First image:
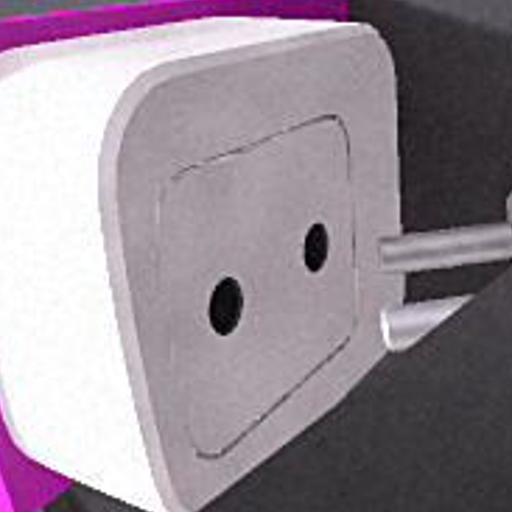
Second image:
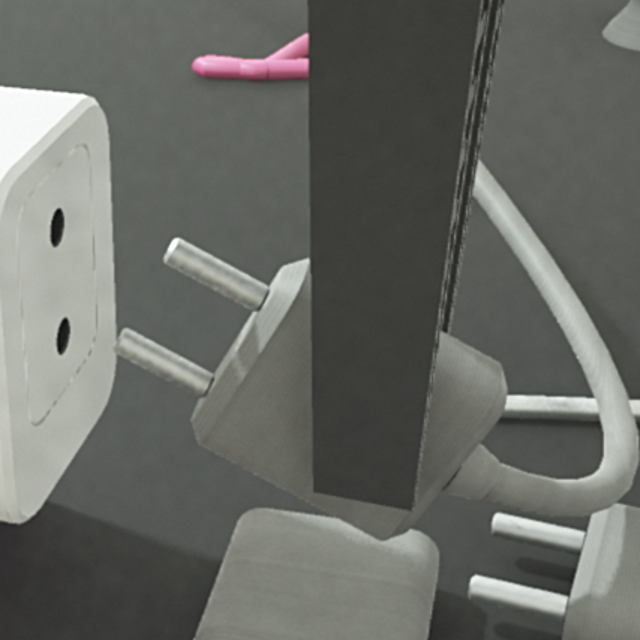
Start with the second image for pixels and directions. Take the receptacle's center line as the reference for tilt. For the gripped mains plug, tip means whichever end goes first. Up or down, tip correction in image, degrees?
Down 21°
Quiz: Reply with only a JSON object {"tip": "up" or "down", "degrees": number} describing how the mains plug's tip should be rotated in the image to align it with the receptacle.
{"tip": "down", "degrees": 21}
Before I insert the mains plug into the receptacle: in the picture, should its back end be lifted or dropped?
Lifted
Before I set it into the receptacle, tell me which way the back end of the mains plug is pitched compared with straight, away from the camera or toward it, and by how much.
Away from the camera by 19°
